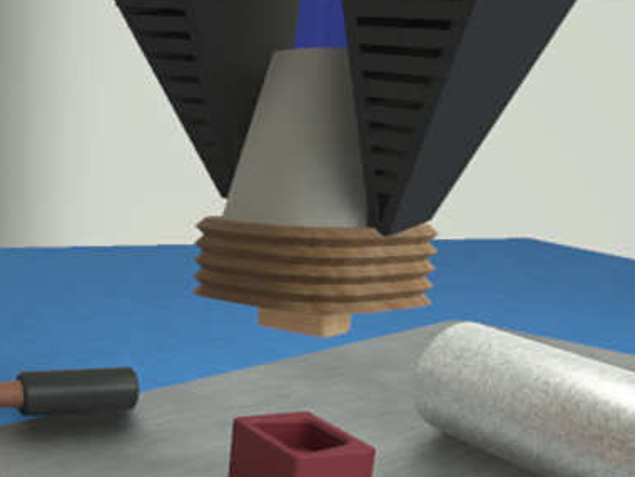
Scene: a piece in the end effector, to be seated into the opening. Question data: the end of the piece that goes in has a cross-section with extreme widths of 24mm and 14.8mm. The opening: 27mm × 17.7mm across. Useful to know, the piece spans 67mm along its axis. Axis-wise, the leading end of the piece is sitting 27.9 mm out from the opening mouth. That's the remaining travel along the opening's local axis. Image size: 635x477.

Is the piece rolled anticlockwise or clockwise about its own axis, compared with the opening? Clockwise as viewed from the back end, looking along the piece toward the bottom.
Anticlockwise

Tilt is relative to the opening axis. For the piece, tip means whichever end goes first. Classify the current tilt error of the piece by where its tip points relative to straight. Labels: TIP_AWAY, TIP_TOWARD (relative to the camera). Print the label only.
TIP_TOWARD

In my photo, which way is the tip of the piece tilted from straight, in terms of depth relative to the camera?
Toward the camera

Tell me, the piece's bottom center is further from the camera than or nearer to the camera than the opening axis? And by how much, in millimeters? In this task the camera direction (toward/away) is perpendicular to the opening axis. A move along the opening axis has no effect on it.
Further, 2 mm

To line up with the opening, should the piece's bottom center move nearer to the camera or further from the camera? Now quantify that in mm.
Nearer, 2 mm

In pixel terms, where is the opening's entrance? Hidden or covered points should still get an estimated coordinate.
[302, 432]

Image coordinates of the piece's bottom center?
[307, 328]

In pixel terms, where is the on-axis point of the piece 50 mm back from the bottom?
[321, 128]

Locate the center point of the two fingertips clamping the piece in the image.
[319, 208]

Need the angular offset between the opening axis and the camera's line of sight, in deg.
72°

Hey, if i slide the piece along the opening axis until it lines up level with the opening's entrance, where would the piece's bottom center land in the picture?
[295, 430]

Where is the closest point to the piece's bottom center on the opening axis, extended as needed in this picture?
[313, 331]
